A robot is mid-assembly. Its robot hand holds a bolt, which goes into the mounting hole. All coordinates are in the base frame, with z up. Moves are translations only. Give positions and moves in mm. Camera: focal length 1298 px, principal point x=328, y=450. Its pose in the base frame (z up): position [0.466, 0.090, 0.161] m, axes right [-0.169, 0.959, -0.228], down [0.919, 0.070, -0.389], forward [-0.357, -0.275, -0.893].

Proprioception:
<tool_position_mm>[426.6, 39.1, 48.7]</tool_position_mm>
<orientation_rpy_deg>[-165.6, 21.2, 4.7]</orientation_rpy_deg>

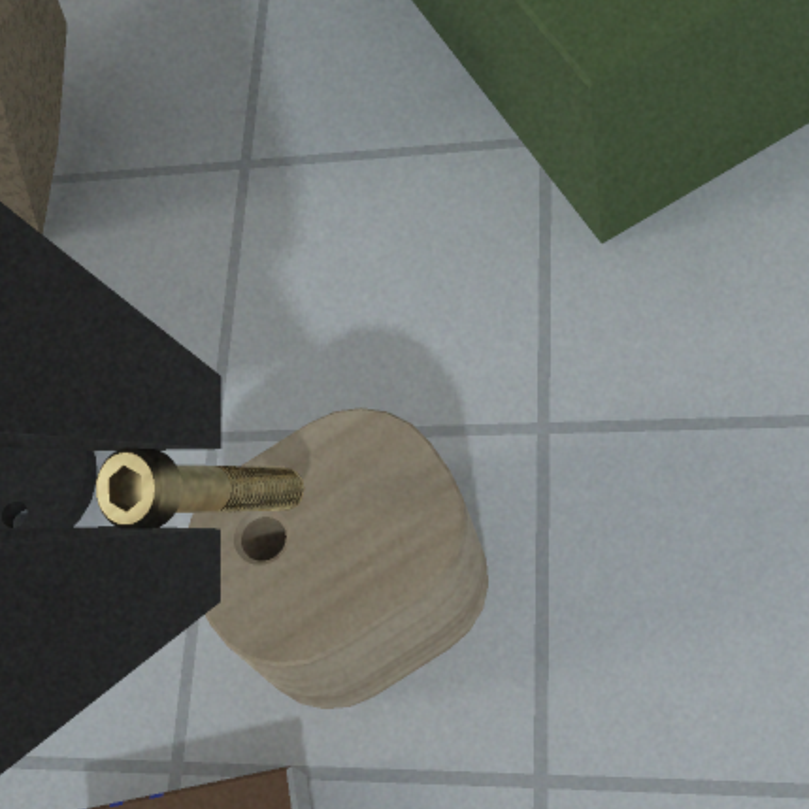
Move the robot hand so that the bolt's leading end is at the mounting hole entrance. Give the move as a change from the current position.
[4.3, -3.6, -5.2]
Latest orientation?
[-165.6, 21.2, 4.7]
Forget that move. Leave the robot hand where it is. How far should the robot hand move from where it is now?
[0.0, 0.0, 0.0]
